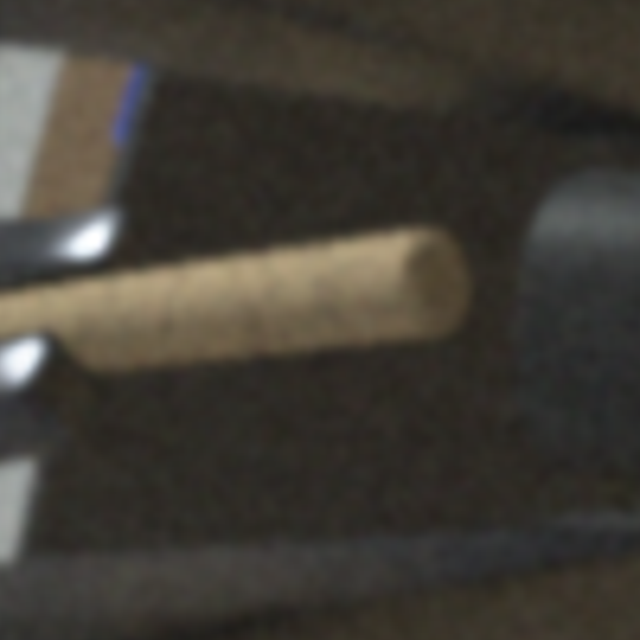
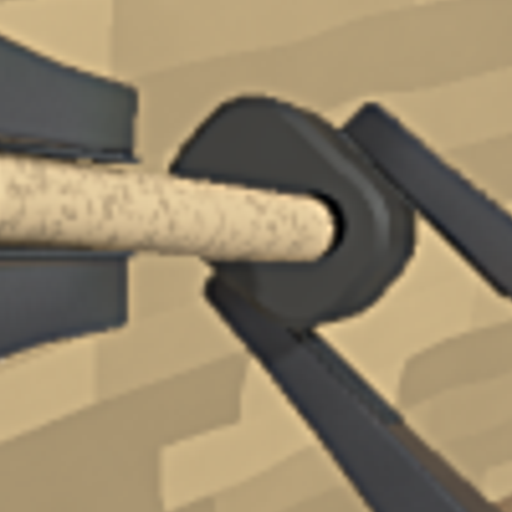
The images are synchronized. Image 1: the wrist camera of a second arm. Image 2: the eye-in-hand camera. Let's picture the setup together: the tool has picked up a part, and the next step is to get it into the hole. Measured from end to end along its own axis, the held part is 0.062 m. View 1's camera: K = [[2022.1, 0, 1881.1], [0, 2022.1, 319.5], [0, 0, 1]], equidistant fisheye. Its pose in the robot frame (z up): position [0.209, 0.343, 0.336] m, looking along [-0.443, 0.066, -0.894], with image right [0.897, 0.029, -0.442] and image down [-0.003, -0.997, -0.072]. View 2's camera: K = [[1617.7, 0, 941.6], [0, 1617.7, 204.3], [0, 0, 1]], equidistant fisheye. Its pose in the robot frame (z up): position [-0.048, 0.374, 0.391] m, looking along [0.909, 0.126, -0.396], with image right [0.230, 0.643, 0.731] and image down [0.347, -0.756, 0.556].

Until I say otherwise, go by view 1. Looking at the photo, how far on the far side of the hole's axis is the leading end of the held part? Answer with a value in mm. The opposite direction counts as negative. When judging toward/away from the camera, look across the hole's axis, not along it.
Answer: -1.3

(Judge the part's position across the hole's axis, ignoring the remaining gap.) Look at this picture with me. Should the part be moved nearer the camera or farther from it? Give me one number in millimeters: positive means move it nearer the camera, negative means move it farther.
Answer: -1.3 mm

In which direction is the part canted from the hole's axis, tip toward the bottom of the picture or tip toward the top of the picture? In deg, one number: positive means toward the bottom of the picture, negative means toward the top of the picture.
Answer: -6

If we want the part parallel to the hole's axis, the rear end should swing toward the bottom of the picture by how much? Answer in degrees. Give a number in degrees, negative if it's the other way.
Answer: -6

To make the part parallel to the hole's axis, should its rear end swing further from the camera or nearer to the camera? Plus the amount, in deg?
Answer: 9 degrees nearer

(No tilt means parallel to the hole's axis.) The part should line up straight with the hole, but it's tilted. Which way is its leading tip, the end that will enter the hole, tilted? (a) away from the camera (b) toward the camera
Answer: b
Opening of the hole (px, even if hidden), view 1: (579, 292)
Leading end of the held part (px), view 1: (441, 281)
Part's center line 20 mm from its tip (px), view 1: (258, 304)
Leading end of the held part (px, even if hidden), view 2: (304, 230)
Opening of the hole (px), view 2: (315, 224)
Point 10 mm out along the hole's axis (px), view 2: (295, 224)
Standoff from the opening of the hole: 10.5 mm
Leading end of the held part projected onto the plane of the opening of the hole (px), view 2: (325, 230)
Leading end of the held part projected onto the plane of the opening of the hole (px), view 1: (568, 286)
